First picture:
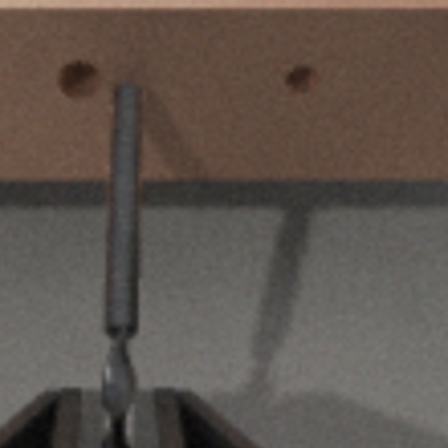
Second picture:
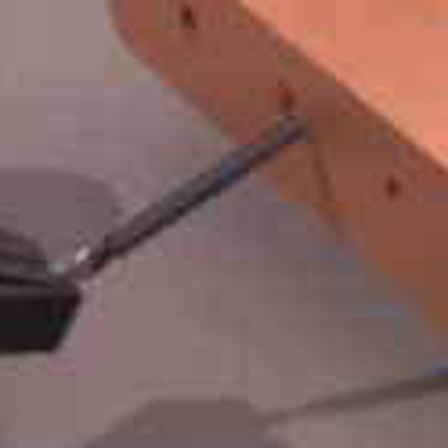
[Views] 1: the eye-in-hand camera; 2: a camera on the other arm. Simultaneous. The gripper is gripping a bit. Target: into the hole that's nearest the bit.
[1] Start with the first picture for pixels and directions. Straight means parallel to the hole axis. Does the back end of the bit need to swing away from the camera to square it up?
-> No

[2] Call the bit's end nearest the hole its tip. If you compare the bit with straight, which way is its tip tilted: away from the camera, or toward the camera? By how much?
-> Toward the camera, 20.2 degrees

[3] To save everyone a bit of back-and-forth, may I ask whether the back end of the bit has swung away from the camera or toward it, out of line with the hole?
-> Away

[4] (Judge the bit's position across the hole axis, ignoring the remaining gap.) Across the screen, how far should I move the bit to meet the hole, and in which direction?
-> 4.6 mm to the left
